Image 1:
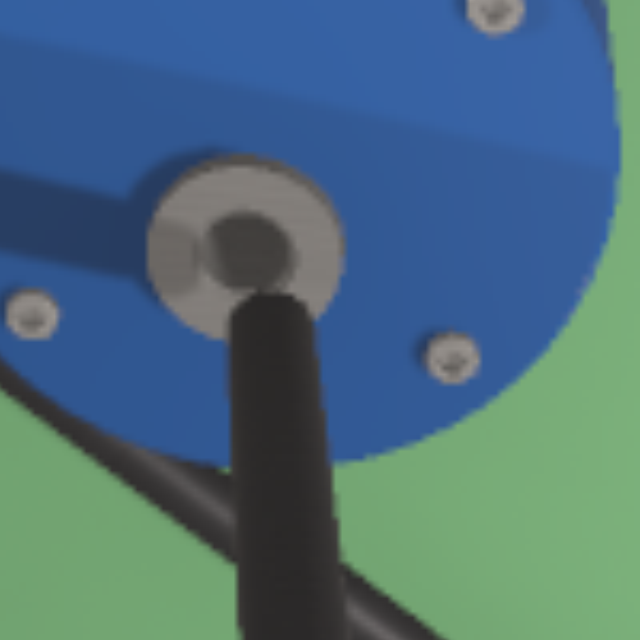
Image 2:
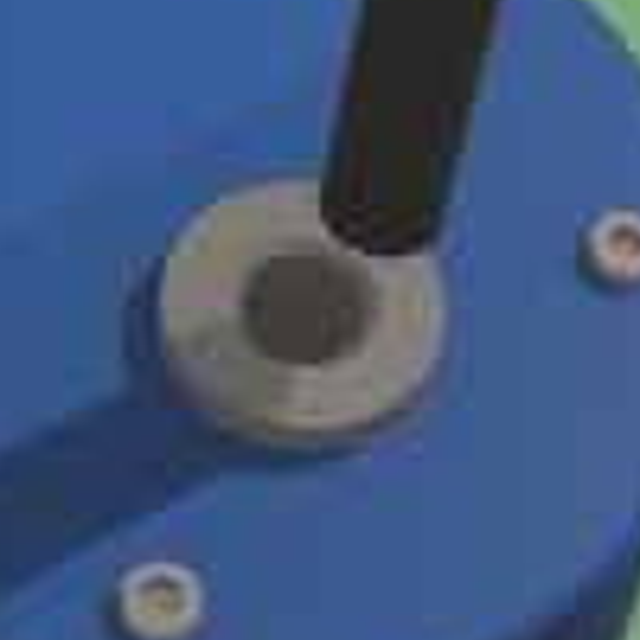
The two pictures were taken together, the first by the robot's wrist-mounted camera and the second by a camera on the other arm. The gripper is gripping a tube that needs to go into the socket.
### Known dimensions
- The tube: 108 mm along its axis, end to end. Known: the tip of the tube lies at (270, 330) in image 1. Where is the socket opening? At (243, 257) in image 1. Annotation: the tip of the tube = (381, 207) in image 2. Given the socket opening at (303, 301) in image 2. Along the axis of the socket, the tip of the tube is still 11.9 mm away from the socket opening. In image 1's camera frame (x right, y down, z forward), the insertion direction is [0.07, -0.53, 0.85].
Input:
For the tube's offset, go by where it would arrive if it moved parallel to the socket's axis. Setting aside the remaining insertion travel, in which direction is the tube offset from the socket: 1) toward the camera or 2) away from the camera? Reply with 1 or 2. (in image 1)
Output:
2

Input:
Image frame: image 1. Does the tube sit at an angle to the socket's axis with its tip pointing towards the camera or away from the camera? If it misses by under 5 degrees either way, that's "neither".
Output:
neither

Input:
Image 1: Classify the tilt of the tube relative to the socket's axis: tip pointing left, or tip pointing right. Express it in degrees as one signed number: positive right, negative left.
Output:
-6

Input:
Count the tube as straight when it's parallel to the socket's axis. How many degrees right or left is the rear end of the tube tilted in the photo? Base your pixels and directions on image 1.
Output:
6° right.
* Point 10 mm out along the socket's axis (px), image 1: (234, 298)
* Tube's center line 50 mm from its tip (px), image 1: (290, 577)
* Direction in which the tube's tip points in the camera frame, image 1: [-0.05, -0.49, 0.87]
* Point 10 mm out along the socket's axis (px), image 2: (315, 230)
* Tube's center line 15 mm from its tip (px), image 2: (414, 69)
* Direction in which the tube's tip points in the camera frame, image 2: [-0.08, 0.70, 0.71]
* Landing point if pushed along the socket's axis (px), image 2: (364, 293)
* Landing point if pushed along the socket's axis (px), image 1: (280, 279)

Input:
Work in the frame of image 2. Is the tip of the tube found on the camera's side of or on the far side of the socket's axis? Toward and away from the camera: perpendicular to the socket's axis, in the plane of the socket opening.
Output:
Far side
